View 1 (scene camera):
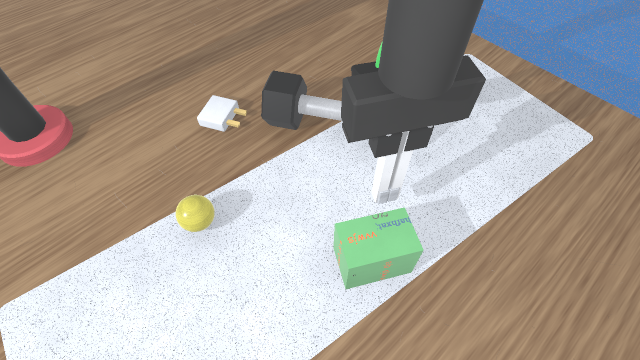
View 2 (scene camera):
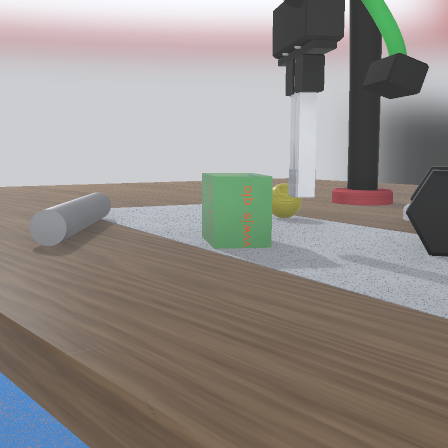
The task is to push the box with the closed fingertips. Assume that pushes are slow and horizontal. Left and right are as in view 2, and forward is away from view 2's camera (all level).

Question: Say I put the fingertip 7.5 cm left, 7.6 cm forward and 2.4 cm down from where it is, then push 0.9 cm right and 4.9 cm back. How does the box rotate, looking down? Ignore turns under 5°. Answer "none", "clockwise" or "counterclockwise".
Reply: counterclockwise
